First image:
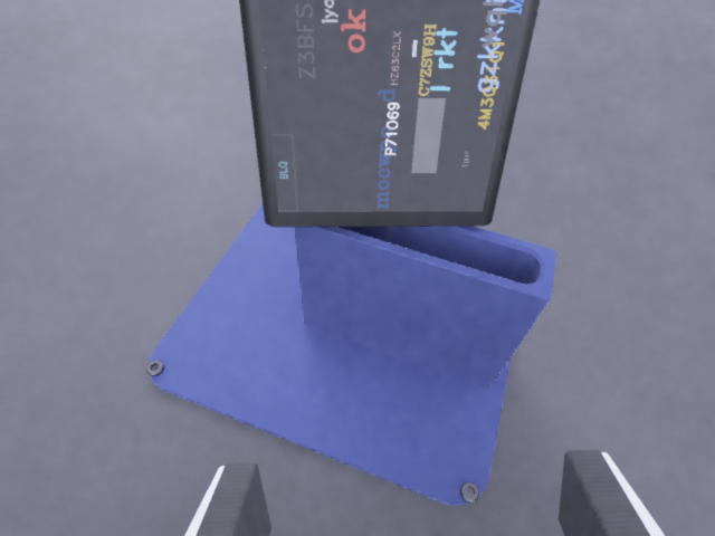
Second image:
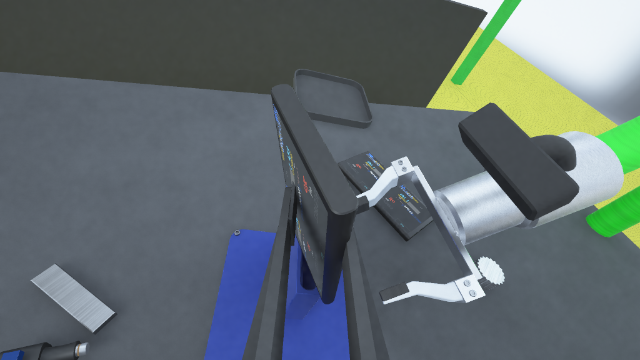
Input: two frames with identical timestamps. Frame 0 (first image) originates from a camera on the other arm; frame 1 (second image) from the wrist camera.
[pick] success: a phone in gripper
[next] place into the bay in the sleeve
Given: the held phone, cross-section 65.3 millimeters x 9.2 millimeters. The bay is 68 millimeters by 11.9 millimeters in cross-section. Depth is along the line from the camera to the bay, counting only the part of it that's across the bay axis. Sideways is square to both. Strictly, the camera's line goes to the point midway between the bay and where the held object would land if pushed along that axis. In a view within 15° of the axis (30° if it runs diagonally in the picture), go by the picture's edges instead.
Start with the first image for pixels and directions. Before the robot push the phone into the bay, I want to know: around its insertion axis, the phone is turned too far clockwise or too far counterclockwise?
Too far counterclockwise

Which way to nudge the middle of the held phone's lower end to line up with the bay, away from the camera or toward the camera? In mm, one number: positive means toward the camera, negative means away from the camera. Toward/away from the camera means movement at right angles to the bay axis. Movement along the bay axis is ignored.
+1.0

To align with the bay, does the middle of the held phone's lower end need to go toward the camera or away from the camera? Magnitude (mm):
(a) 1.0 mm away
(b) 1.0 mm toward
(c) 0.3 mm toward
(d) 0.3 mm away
b

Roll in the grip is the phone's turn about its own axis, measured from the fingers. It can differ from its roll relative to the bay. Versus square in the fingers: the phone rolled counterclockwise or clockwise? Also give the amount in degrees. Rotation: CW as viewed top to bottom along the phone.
counterclockwise, 22.7°

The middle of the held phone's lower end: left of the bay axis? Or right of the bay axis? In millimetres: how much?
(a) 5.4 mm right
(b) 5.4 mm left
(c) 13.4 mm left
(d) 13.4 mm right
c

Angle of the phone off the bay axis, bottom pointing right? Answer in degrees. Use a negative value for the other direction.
+4.2

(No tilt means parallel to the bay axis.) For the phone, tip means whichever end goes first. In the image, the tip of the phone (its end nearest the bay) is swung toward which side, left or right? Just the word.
right

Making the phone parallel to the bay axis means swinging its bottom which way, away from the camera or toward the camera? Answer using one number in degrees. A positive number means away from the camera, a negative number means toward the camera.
+16.2

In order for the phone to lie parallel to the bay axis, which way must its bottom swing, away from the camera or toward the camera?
away

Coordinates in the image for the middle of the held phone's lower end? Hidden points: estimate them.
(379, 219)

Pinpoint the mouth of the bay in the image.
(423, 234)

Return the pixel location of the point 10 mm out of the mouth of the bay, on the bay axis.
(429, 210)

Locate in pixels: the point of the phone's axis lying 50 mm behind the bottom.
(389, 24)

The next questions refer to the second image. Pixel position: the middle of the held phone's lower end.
(312, 260)

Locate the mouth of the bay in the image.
(309, 245)

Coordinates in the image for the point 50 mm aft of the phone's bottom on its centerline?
(311, 231)

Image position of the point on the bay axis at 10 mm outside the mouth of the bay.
(312, 238)

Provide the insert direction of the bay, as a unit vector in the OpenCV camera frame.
[-0.27, 0.65, 0.71]

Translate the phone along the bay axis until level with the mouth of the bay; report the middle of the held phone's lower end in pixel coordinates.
(311, 261)

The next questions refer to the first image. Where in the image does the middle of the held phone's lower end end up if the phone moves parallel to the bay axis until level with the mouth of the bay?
(378, 224)

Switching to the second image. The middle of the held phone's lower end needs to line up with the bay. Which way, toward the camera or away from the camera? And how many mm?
away, 11.4 mm
